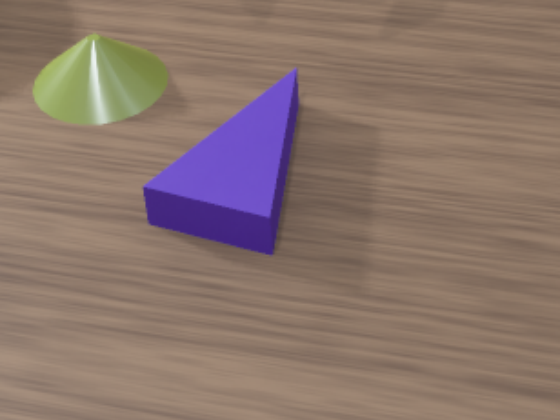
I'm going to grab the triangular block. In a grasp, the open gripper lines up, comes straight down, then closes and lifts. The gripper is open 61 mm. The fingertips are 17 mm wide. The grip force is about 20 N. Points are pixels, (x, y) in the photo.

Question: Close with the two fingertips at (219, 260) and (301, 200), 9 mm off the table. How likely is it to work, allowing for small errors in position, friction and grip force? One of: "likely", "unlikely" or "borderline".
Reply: borderline
